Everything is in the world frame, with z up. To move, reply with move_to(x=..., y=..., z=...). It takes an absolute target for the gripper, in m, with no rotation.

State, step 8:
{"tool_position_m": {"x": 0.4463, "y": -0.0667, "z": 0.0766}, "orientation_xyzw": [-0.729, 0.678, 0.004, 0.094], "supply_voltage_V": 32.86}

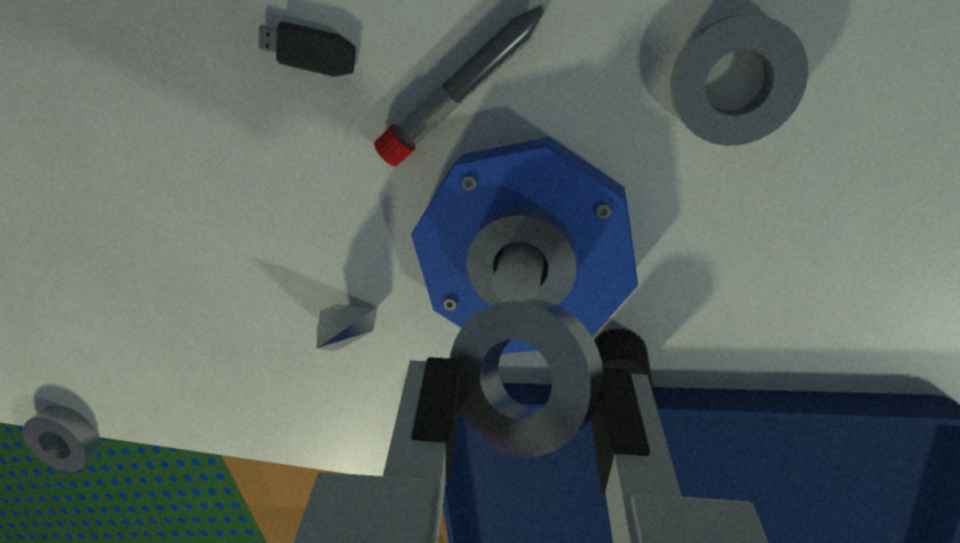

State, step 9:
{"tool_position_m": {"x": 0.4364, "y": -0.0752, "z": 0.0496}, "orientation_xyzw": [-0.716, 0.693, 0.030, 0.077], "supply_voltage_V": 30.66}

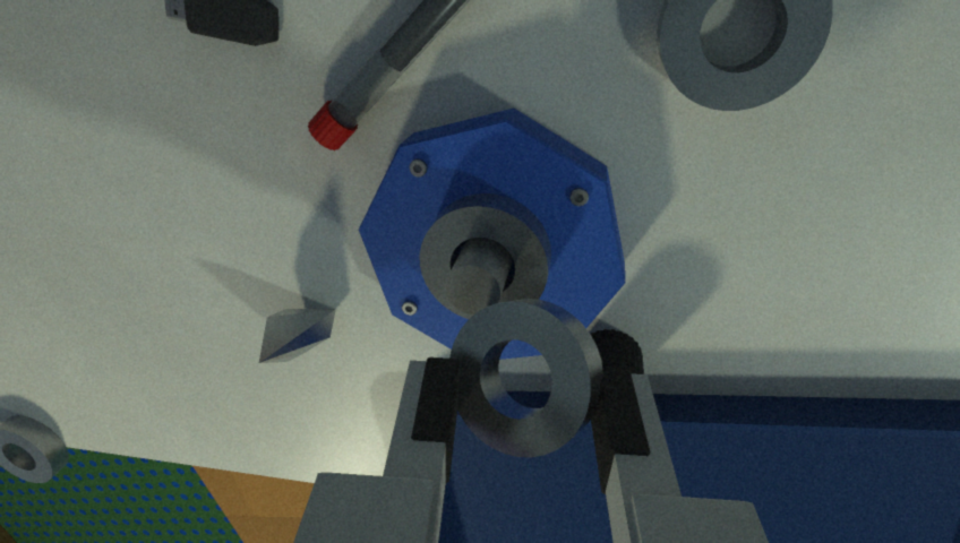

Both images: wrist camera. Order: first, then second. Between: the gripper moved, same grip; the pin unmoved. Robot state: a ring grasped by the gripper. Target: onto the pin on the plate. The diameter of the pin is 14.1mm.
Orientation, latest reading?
[-0.716, 0.693, 0.030, 0.077]

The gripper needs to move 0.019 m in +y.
move_to(x=0.4364, y=-0.0562, z=0.0496)

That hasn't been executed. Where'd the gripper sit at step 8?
{"x": 0.4463, "y": -0.0667, "z": 0.0766}
